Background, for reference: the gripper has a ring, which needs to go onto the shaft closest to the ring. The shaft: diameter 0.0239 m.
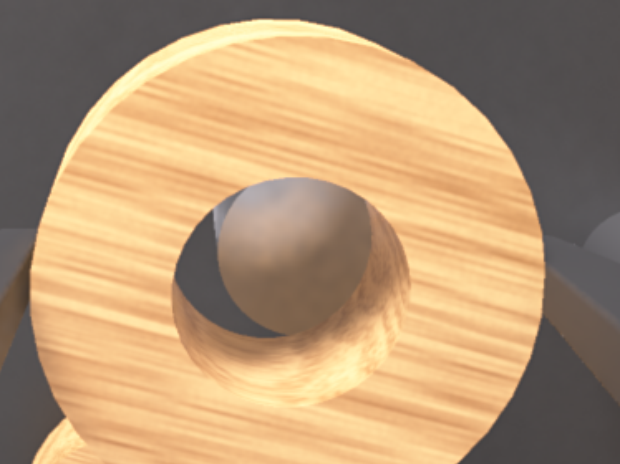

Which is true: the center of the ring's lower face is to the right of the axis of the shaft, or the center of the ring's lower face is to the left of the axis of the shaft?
left
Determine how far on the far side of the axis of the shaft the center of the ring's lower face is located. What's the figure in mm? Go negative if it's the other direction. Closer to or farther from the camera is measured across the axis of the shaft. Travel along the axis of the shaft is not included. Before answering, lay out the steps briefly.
Leading end at (270, 240), shaft at (308, 251)
Gap along the axis ≈ 13.2 mm
Pushed straight on, it lands at (262, 211)
Its miss has a component of 52.3 px nearer to the camera
Scale that way ≈ 7.32 px/mm
Offset = 52.3 / 7.32 = 7.1 mm
So: -7.1
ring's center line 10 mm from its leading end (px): (281, 267)
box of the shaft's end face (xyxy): [218, 163, 397, 336]
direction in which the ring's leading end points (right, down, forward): [-0.08, -0.19, 0.98]
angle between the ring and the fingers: 3°
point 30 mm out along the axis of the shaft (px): (341, 338)
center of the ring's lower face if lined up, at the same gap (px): (321, 284)
